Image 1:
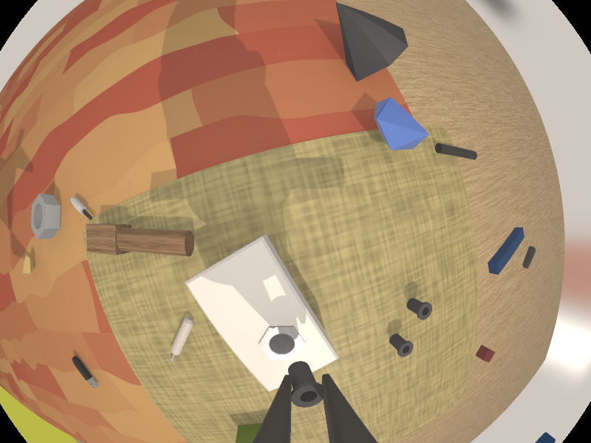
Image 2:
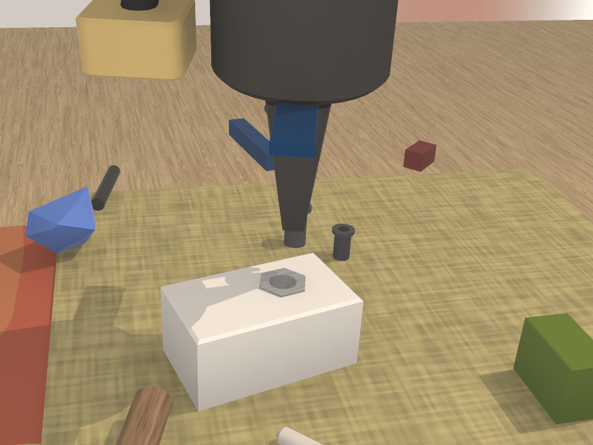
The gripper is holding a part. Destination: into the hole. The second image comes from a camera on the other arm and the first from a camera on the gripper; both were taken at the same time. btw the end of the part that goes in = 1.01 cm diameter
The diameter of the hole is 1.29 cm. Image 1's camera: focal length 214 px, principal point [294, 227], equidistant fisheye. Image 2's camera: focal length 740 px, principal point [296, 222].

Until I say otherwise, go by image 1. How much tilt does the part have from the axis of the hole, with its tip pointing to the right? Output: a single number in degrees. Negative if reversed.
-5
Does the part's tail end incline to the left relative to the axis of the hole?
no
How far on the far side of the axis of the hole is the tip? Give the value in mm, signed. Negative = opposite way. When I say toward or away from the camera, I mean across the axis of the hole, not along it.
5.1
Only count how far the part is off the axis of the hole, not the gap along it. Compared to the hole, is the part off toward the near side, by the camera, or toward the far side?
Toward the far side, 5.1 mm.
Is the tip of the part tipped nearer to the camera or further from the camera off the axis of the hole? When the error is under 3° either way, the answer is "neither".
neither
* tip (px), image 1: [298, 369]
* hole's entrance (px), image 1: [282, 344]
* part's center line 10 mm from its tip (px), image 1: [303, 382]
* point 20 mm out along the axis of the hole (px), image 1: [283, 366]
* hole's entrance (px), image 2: [282, 281]
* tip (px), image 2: [294, 243]
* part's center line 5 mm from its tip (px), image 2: [295, 233]
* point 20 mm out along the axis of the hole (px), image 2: [284, 244]
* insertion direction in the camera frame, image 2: [-0.05, 0.88, 0.47]
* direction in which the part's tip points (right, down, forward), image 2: [-0.06, 0.92, 0.38]
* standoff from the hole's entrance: 16.8 mm
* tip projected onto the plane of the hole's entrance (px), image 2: [292, 274]
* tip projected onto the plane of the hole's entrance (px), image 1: [295, 350]
